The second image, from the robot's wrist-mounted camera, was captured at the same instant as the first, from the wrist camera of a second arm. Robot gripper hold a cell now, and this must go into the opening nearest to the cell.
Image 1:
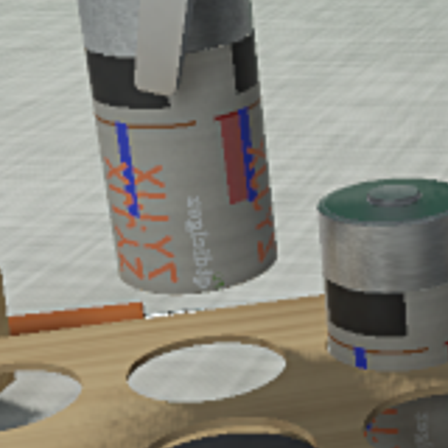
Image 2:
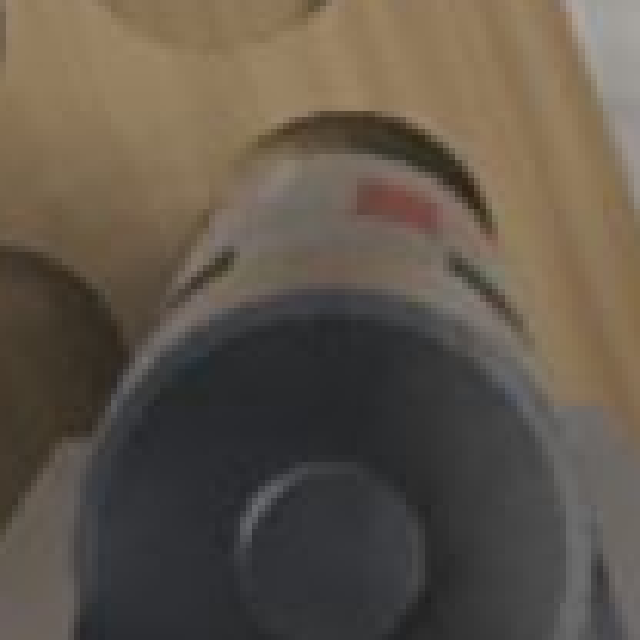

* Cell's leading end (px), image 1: [199, 264]
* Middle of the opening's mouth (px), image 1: [206, 366]
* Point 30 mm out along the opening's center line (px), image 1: [187, 198]
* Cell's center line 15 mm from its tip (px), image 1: [187, 177]
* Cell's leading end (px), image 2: [345, 319]
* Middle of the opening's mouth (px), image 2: [346, 261]
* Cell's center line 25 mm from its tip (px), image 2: [340, 409]
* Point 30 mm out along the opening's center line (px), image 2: [357, 343]
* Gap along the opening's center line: 18.8 mm
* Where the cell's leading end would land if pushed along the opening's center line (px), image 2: [340, 271]
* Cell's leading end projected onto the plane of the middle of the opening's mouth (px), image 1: [211, 368]
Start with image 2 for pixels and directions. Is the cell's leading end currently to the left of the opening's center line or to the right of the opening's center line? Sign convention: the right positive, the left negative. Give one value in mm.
-0.6
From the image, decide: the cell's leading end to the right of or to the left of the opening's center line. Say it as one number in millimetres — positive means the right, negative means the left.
-0.6
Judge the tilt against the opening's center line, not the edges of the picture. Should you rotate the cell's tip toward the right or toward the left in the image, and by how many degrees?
Toward the left, 2.3°
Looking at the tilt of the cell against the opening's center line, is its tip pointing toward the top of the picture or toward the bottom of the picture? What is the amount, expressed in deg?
0.0 deg
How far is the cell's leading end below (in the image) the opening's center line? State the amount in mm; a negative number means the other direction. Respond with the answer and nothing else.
+0.9
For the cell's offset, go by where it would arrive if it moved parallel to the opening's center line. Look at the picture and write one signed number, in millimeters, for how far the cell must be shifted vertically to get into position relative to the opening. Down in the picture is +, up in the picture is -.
-0.9 mm
